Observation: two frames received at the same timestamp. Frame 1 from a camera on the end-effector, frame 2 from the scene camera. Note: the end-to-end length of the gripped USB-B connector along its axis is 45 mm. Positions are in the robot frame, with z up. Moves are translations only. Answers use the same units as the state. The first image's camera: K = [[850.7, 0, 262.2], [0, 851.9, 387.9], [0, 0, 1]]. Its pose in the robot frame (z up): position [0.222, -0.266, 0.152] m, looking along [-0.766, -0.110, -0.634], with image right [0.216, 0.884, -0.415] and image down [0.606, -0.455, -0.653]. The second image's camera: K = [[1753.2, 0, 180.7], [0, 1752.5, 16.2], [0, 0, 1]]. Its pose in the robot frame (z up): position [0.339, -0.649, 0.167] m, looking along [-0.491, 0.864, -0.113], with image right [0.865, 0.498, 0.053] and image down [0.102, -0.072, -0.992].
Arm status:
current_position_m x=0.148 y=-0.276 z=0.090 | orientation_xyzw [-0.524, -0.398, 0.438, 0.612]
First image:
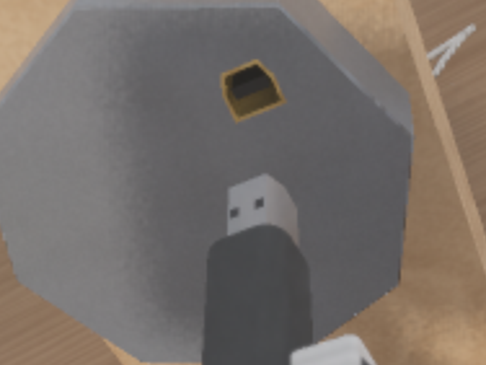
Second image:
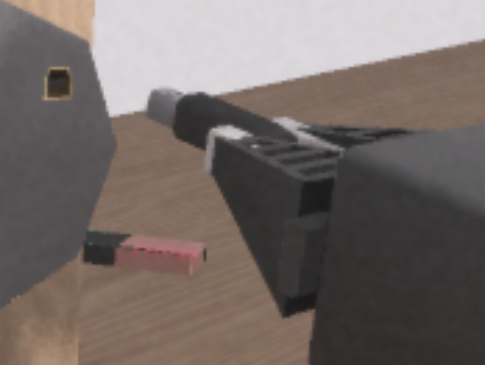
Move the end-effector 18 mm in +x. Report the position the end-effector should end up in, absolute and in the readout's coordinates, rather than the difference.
x=0.166 y=-0.276 z=0.090
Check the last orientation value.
[-0.524, -0.398, 0.438, 0.612]
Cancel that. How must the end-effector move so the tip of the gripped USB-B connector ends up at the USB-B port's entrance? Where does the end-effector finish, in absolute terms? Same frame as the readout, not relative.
x=0.113 y=-0.269 z=0.090
